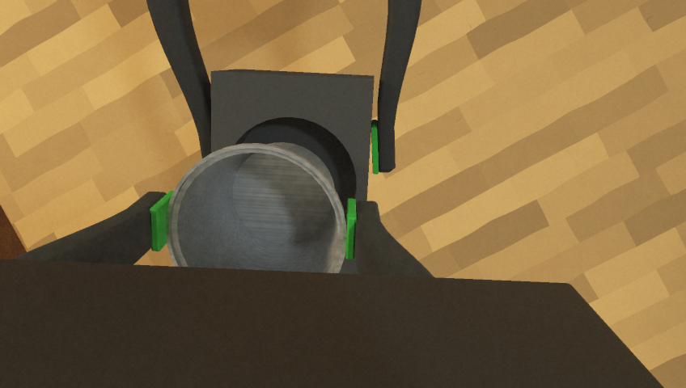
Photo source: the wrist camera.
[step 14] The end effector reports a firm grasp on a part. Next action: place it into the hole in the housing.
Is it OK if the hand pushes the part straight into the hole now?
Yes. It's lined up and straight, so guide it straight in.
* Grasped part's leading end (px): (282, 194)
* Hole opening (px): (289, 184)
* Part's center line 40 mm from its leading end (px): (259, 229)
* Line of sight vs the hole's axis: 15°
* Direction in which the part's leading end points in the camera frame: [0.06, -0.23, 0.97]
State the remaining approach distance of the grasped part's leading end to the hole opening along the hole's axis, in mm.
Hard to tell from nearly end-on: about 1 to 22 mm. A look from the side would help.
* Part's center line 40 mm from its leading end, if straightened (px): (259, 228)
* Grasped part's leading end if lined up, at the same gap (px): (287, 186)
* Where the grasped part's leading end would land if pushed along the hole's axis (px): (284, 192)
